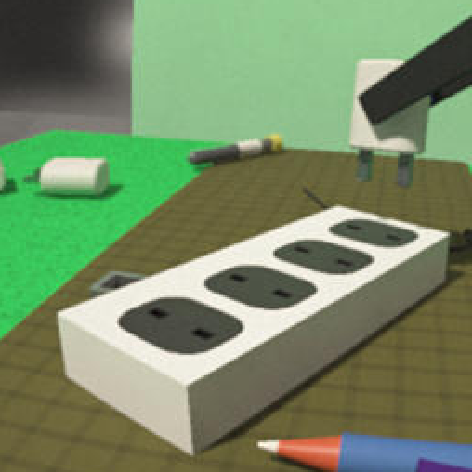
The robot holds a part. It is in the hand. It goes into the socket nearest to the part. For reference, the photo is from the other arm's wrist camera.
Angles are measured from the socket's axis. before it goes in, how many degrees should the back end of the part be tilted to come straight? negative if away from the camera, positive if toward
+11.0°
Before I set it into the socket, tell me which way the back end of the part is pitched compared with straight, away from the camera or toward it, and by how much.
Away from the camera by 11.0°
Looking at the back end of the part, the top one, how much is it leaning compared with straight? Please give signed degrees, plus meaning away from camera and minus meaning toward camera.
+11.0°
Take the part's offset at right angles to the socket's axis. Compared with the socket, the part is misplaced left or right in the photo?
Right
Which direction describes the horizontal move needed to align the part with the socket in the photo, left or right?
Left
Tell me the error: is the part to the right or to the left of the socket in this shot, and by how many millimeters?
To the right, 2.8 millimeters
